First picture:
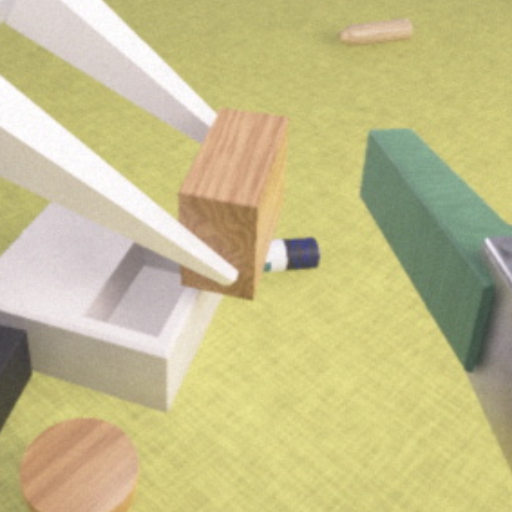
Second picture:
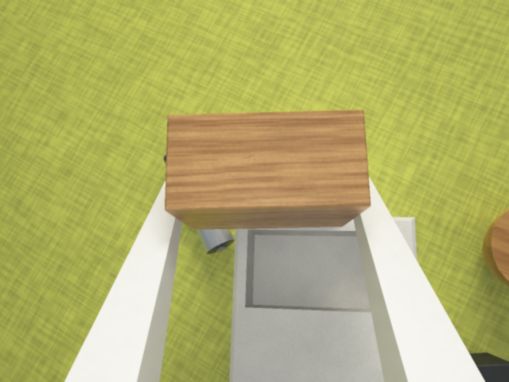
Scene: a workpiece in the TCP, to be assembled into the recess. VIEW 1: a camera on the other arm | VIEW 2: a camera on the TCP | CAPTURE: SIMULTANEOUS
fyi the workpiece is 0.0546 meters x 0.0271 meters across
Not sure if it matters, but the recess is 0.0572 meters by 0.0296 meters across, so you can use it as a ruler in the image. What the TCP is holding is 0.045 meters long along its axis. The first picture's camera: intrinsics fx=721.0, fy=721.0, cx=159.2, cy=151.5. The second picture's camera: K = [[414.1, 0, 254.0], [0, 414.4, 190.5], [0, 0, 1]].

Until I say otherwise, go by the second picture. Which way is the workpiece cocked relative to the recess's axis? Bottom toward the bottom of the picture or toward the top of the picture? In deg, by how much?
0°

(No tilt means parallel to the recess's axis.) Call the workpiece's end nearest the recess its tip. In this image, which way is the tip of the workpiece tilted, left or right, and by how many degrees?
Left, 6 degrees

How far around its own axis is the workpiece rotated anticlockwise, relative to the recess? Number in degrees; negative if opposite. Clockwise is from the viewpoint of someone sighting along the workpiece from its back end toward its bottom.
3

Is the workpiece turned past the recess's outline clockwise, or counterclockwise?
counterclockwise

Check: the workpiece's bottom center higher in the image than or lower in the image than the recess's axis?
Higher

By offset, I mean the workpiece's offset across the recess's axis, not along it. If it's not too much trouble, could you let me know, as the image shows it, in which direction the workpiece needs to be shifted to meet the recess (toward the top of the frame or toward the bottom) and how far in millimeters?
Toward the bottom of the frame, 28.3 mm
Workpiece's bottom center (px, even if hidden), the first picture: [234, 244]
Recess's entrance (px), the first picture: [149, 277]
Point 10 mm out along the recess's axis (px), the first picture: [149, 257]
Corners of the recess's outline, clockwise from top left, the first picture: [143, 228], [209, 244], [158, 337], [82, 316]
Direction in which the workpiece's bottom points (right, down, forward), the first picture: [0.04, 0.81, 0.59]
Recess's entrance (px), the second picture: [321, 269]
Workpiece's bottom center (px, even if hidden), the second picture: [266, 192]
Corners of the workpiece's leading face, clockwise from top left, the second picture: [196, 160], [336, 157], [340, 225], [195, 228]
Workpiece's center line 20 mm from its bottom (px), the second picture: [266, 180]
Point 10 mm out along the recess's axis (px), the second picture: [321, 269]
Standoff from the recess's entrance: 9.5 mm
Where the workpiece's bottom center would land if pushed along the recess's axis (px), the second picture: [269, 197]
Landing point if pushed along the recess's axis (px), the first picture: [233, 263]

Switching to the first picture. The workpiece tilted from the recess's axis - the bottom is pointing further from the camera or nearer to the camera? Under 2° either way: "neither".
Further

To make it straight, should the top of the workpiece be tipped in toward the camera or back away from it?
It should be tipped 6 degrees back away from the camera.

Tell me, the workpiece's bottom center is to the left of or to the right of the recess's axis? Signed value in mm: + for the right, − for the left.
32.6
